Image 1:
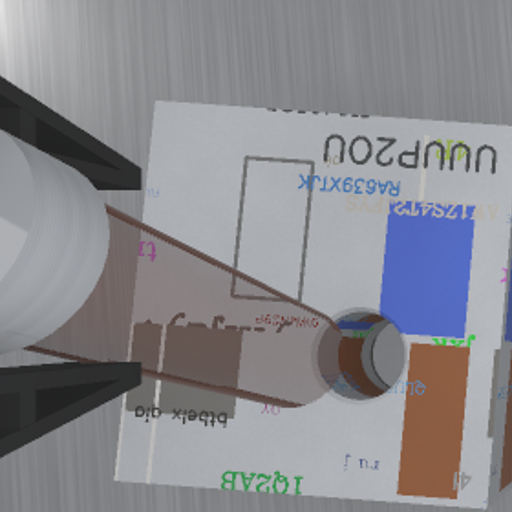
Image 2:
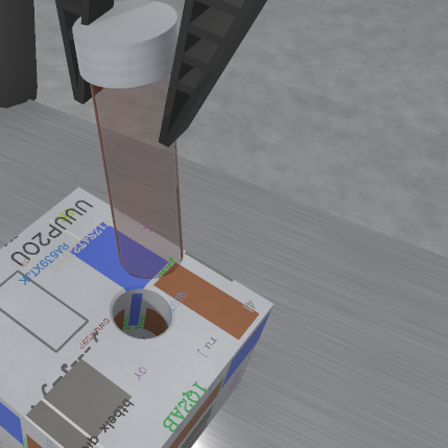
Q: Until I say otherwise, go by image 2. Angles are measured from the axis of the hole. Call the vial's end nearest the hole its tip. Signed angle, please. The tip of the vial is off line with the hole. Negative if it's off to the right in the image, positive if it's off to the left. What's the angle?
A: -11°
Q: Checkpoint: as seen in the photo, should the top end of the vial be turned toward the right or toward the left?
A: right
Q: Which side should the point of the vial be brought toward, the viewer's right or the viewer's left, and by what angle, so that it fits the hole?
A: The viewer's left, 11°
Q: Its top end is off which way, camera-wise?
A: Away from the camera.
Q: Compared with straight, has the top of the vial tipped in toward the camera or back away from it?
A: It has tipped 4 degrees back away from the camera.
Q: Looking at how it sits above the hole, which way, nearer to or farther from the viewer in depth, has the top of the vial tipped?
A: Away from the viewer
